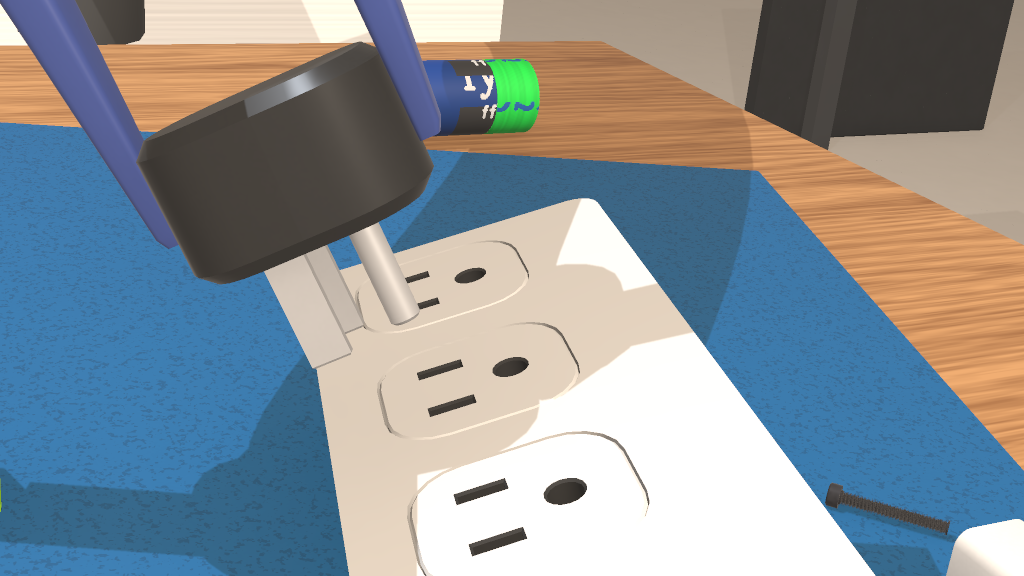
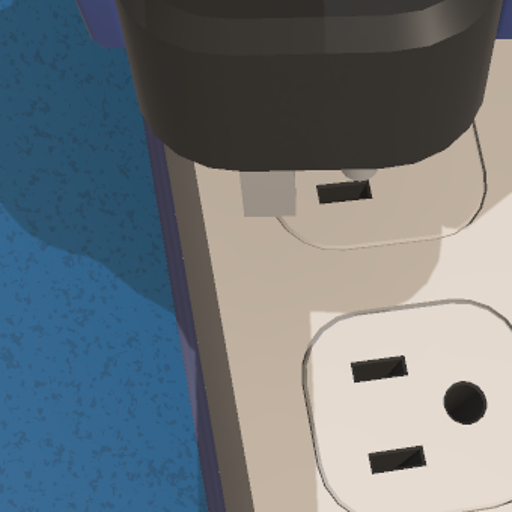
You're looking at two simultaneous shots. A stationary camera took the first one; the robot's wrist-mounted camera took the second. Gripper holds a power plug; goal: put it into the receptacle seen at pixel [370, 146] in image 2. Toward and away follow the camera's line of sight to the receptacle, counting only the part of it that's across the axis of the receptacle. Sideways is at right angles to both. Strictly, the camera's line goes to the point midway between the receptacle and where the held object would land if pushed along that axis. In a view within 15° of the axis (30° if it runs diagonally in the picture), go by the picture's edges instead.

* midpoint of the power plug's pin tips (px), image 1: [371, 333]
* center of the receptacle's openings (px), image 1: [476, 377]
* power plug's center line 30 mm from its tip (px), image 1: [282, 151]
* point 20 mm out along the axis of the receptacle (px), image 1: [444, 269]
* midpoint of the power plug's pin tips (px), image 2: [311, 168]
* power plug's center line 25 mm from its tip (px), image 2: [309, 28]
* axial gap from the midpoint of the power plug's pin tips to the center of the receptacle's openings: 18.0 mm
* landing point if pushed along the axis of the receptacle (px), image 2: [290, 223]
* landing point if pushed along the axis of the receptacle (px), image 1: [403, 433]
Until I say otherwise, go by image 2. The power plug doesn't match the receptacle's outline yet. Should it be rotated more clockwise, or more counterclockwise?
It should be rotated more counterclockwise.
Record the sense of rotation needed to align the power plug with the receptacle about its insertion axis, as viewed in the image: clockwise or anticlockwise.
anticlockwise
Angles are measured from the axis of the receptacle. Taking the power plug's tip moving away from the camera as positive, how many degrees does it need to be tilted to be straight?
5°
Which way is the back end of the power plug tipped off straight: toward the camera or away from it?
The back end is tipped away from the camera.
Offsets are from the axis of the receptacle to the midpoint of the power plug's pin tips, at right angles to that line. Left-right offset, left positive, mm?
6.0 mm
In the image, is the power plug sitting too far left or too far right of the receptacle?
Left
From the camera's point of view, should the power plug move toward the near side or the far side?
Toward the far side.
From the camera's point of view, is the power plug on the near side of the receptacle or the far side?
The near side.
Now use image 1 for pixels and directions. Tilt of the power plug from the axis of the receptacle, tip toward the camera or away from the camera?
toward
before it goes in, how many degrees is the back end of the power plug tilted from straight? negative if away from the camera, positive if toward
-11°
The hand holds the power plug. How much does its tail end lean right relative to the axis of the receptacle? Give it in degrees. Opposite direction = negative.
-8
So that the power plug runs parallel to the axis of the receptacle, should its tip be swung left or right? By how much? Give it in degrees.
left, 8°
